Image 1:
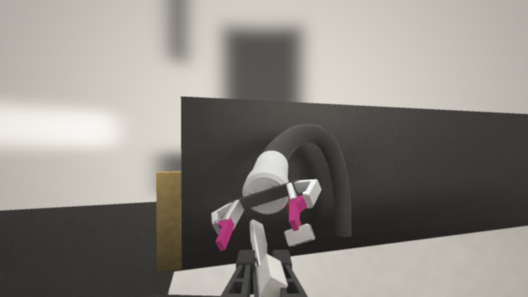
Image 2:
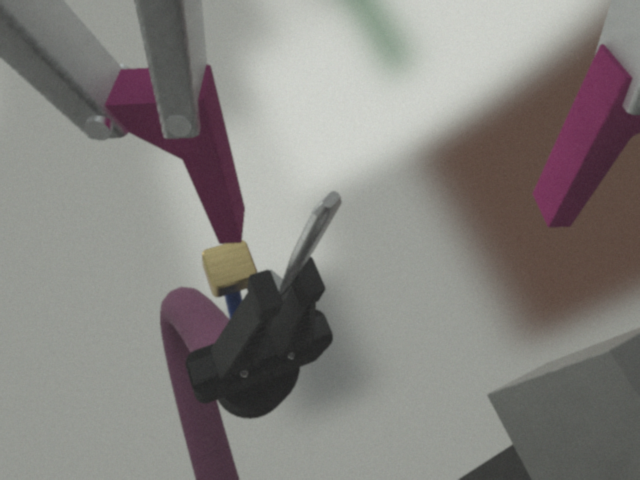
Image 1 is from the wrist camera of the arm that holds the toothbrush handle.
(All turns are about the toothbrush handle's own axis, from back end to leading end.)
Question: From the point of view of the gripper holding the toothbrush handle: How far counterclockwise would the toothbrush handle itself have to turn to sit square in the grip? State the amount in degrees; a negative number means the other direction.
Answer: 29.9
